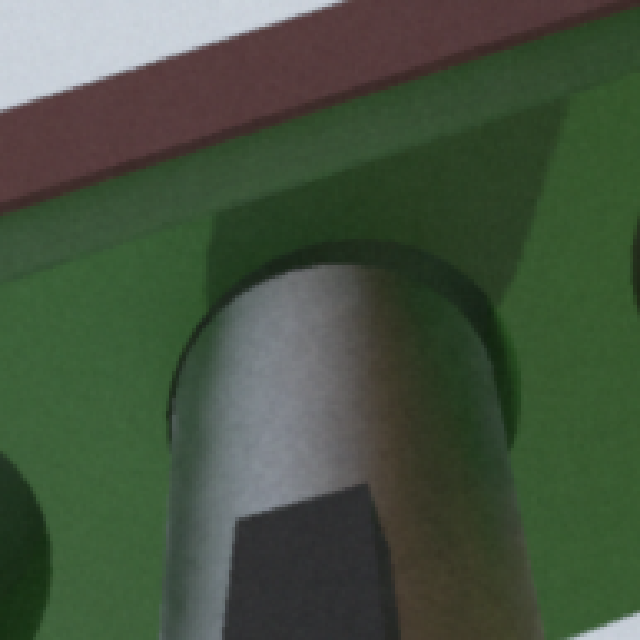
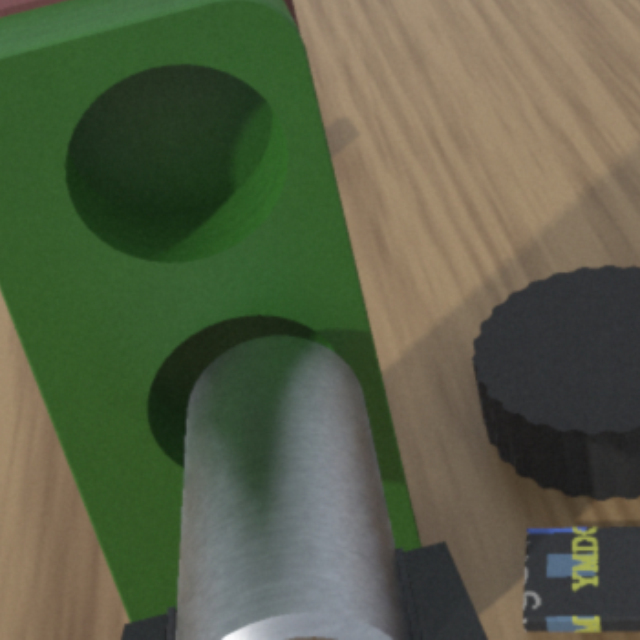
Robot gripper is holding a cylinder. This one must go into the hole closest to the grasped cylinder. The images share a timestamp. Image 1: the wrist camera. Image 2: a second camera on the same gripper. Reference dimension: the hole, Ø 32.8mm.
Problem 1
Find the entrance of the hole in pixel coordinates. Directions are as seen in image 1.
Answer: [347, 409]
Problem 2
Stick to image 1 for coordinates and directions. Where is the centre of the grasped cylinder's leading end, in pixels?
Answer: [335, 398]
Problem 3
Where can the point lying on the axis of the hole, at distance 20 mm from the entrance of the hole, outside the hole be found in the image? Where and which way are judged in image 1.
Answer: [382, 514]
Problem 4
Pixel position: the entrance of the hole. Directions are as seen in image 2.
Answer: [248, 400]
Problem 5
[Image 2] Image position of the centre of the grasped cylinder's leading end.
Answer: [276, 409]
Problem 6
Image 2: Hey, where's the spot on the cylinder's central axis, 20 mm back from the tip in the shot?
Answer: [282, 484]
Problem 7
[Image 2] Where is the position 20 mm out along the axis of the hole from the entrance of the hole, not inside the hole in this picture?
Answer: [266, 482]
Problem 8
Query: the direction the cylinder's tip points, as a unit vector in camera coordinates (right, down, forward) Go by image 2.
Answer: [-0.11, -0.29, 0.95]
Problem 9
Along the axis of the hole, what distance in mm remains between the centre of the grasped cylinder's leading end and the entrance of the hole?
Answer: 5.4 mm
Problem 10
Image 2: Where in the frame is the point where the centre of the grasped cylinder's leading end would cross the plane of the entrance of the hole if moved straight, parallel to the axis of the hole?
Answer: [271, 389]
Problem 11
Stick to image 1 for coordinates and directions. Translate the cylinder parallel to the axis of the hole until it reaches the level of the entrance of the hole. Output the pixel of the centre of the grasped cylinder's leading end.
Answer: [327, 372]
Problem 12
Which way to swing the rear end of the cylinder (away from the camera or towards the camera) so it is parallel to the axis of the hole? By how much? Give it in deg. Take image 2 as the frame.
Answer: 7 degrees away
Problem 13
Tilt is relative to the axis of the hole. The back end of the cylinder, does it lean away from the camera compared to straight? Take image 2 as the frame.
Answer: No
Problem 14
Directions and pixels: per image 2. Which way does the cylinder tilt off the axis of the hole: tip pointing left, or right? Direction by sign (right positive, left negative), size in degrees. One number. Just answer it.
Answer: 6
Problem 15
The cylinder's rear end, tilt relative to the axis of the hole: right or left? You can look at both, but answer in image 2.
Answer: left
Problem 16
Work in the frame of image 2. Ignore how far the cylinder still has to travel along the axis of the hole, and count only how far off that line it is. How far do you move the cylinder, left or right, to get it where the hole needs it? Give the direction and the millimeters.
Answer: 4.0 mm left
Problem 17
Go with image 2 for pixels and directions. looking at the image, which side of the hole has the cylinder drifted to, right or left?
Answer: right
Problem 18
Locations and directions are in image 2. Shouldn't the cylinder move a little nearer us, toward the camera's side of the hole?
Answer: No
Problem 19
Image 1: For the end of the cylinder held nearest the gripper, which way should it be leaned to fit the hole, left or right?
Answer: right
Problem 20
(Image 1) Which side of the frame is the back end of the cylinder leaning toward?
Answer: Left
